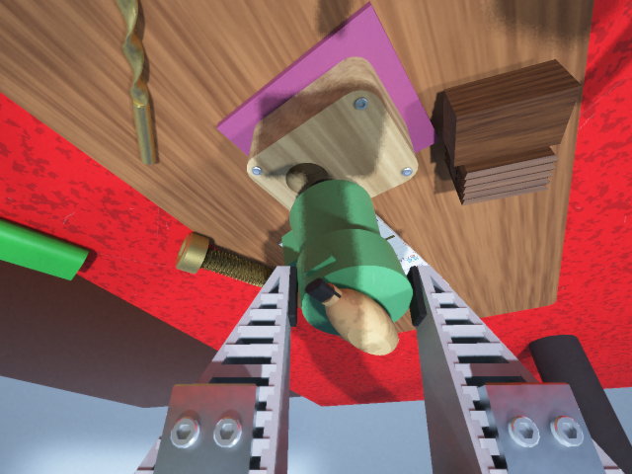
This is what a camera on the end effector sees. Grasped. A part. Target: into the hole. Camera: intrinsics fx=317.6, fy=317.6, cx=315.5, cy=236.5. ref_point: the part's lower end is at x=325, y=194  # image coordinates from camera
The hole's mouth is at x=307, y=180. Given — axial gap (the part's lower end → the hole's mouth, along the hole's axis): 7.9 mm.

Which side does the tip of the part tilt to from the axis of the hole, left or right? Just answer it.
left
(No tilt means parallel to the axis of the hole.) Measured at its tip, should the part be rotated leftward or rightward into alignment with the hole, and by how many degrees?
Rightward, 9°
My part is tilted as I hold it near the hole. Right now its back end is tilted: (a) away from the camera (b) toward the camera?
b
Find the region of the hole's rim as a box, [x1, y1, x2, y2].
[285, 162, 329, 195]
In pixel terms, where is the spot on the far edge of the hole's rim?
x=308, y=195
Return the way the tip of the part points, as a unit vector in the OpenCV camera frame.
[-0.15, -0.67, 0.73]
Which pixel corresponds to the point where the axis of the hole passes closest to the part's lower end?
x=307, y=193
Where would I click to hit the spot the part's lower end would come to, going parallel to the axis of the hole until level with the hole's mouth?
x=324, y=181
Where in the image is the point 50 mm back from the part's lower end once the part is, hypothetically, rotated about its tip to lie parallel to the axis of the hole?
x=328, y=308
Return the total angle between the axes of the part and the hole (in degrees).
13°
